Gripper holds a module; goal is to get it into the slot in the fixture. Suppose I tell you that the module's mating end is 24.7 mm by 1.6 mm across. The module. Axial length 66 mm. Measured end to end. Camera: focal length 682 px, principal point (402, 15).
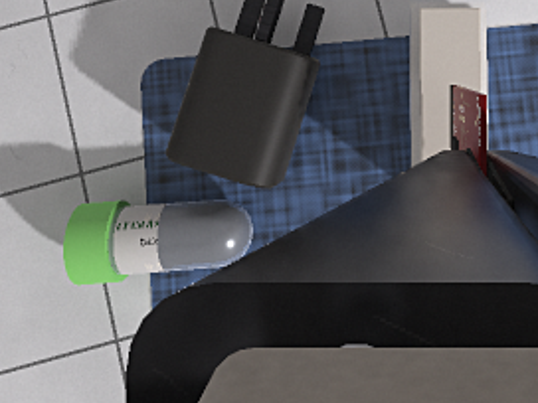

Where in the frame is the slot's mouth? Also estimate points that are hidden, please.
(453, 129)

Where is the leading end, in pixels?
(455, 130)

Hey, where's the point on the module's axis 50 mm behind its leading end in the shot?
(474, 152)

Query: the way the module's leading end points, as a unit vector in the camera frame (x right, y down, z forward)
[0.00, 0.08, 1.00]

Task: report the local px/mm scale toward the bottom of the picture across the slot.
3.5

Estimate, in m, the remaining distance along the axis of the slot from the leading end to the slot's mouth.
Unclear from nearly end-on: roughly 0.0000 to 0.0150 m. A look from the side would help.

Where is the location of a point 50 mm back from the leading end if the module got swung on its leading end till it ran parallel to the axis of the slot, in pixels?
(474, 143)

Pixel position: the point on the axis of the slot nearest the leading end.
(455, 130)

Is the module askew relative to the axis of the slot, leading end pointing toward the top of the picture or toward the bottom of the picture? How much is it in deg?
up, 2 degrees

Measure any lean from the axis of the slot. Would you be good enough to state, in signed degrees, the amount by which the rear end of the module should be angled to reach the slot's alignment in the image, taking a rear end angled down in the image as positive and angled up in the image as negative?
-2°
